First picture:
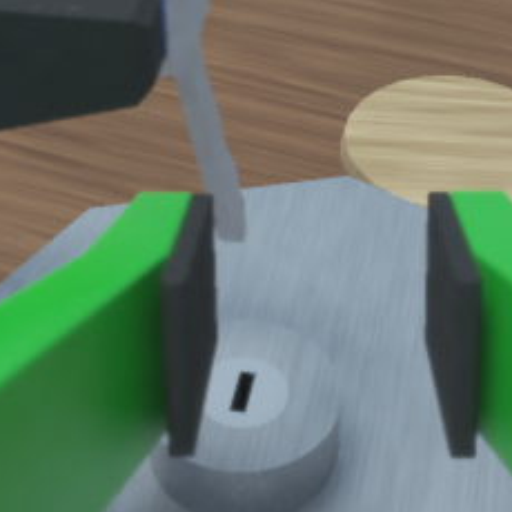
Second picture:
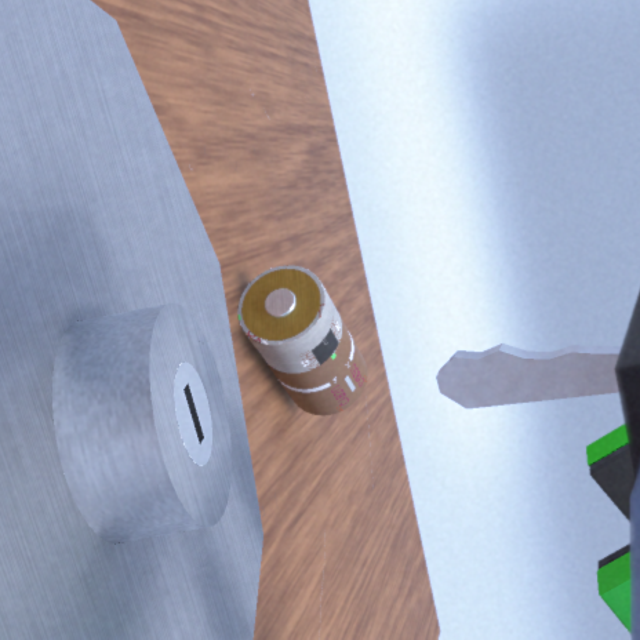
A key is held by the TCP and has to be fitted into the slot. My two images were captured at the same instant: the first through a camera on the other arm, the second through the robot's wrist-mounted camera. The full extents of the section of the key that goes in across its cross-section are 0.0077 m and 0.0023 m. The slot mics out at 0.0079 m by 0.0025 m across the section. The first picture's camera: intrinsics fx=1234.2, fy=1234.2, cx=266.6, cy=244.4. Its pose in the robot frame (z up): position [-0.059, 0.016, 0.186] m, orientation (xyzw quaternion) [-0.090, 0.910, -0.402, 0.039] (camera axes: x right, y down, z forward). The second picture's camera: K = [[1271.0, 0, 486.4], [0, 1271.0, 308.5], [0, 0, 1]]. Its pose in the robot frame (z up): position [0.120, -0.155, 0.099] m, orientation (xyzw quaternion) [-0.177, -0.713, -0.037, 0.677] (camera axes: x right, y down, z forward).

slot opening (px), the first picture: (242, 391)
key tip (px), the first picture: (236, 237)
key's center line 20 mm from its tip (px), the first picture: (203, 110)
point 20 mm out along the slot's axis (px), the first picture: (241, 296)
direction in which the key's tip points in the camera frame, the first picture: [0.18, 0.75, 0.64]
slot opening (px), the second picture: (193, 413)
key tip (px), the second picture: (439, 381)
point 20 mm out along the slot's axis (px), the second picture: (342, 386)
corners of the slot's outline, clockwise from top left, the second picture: (187, 382), (204, 437), (199, 445), (183, 389)
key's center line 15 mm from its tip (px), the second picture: (553, 367)
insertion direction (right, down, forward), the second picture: [-0.98, 0.19, 0.08]
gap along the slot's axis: 32.4 mm
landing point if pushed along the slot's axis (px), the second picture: (197, 426)
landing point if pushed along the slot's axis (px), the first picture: (239, 400)

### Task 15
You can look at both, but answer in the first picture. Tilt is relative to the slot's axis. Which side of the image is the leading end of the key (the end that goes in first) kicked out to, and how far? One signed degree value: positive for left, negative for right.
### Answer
-11°

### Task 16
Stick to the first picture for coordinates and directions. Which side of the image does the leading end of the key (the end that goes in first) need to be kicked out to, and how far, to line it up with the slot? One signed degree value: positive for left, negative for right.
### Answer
11°

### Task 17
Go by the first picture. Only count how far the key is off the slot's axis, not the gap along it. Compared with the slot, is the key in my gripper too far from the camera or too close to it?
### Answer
It's too close to the camera.

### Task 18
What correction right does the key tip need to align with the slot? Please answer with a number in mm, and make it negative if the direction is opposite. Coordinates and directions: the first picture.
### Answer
+0.5

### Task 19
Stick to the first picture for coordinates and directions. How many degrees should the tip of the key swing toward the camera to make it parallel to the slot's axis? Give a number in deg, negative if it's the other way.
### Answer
-2

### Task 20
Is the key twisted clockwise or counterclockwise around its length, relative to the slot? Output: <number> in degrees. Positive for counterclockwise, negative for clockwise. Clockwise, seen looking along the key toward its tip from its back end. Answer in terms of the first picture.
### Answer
+3

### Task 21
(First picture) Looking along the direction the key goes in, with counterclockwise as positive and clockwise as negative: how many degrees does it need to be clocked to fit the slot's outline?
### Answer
-3°

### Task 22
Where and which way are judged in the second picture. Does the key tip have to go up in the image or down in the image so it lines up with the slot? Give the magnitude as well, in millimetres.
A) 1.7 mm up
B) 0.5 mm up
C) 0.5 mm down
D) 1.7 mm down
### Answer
A

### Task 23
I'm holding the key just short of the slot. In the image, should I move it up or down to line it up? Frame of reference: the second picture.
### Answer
up
